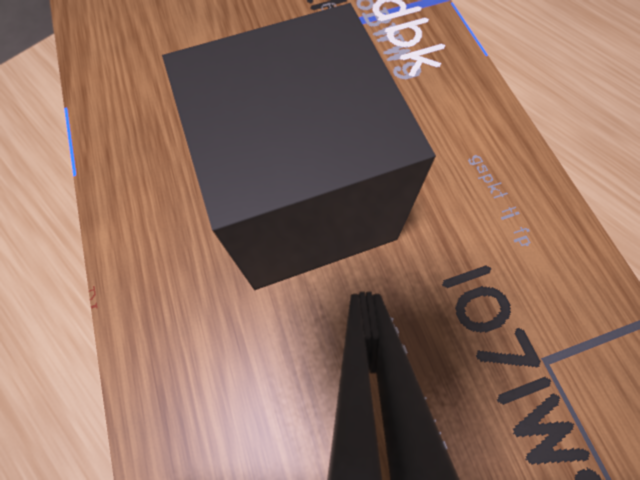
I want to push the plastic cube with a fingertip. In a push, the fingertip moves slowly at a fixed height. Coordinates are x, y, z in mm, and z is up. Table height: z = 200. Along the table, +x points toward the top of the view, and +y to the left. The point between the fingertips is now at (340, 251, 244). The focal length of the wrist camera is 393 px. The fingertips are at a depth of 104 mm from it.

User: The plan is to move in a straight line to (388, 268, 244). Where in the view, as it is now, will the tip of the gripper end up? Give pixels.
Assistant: (303, 154)

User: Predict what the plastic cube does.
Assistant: It slides along with almost no turn.

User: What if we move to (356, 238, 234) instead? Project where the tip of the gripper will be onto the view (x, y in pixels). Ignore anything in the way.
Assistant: (402, 261)

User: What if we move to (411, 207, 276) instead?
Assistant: (538, 1)

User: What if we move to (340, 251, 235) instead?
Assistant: (361, 315)

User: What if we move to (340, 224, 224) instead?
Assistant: (444, 321)
